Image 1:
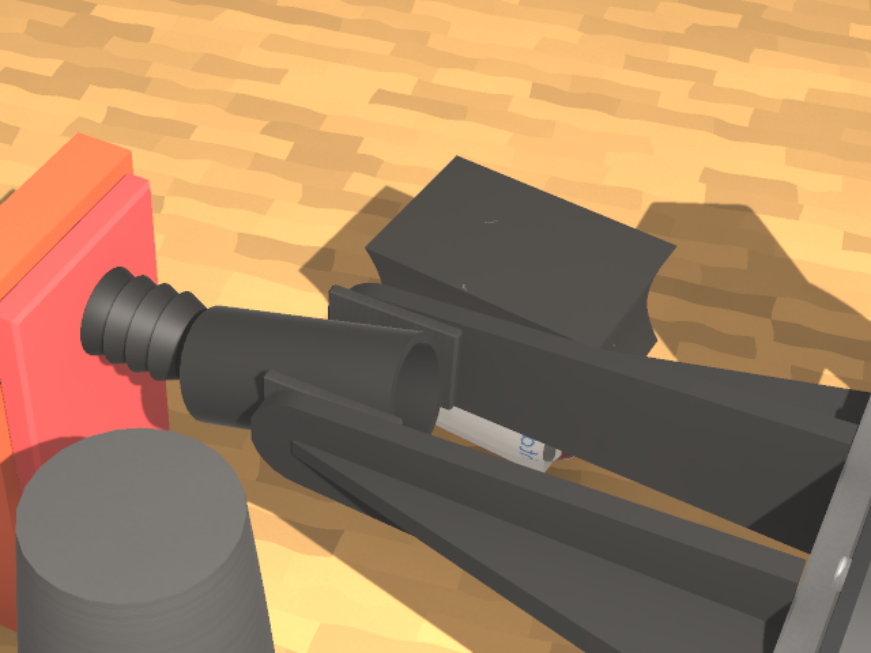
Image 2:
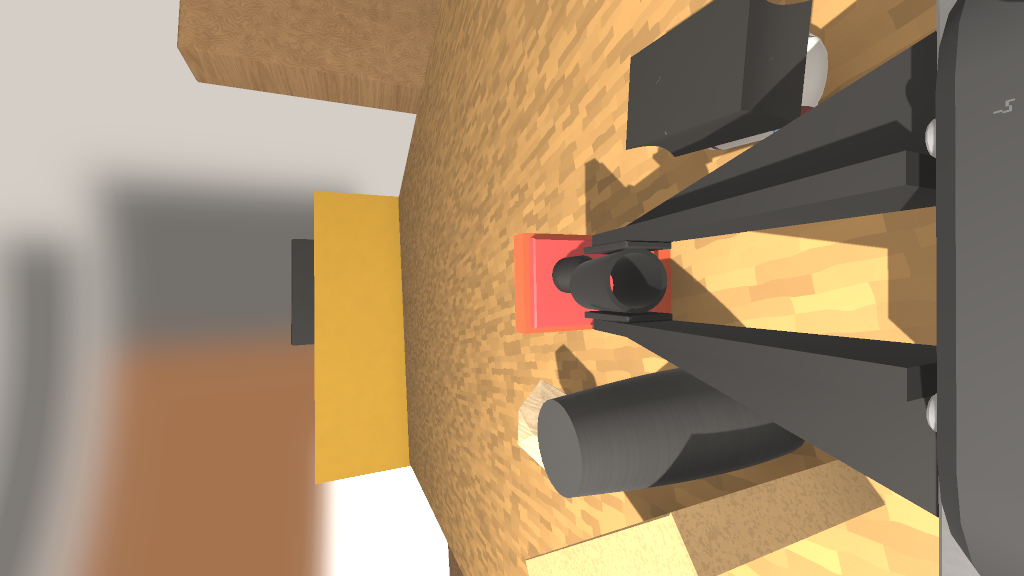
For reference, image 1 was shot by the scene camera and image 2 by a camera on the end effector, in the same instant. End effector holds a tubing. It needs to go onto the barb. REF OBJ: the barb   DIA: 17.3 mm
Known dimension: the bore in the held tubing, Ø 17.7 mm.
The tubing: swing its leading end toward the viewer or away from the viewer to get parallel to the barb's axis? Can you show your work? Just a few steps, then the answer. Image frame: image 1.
If it were straight, the tubing would be seen about 68° from end-on
It's seen about 59° from end-on
Its back end leans 68 - 59 = 9° toward the viewer, so its leading end points away from the viewer
Final answer: Toward
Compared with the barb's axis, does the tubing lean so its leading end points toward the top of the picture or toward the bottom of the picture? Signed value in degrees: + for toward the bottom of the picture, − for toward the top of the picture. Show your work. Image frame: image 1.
Leading end at x=211, y=363
30 mm back along its center line: x=361, y=385
If it were straight, that would be at x=362, y=421
The difference has a component of 32.8 px toward the top of the picture
At about 5.84 px/mm, that's 32.8 / 5.84 = 5.6 mm
Its back end leans asin(5.6 / 30) = 11° that way, so its leading end points toward the bottom of the picture
Final answer: 11
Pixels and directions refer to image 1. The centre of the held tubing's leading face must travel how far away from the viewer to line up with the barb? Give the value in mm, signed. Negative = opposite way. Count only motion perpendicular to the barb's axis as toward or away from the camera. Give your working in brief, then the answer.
Image 1: leading end at x=211, y=363, barb at x=194, y=344
Image 2: leading end at x=593, y=284, barb at x=589, y=274
Let g be the gap along the axis, d the offset away from image 1's camera, and s the offset downward in image 1
s ≈ 2.2 mm
In image 1 it looks 4.1 mm out along the axis: 0.92 g + 0.39 d = 4.1
In image 2 it looks 4.7 mm across the axis (down is positive): -0.62 d + 0.79 s = 4.7
Solving: g = 6.5 mm, d = -4.8 mm
Final answer: 4.8
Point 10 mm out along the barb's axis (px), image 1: x=242, y=362
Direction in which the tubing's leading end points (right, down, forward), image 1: [-0.91, -0.12, 0.40]
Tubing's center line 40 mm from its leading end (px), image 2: x=635, y=280
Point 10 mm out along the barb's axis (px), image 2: x=602, y=273
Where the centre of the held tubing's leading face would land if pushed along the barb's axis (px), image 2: x=584, y=285
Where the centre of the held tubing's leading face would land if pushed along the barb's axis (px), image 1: x=179, y=351
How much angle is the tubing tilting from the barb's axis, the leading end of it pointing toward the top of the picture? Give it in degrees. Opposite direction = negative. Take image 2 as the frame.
-2
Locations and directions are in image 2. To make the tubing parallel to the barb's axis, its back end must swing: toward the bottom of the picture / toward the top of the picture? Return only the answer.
Down
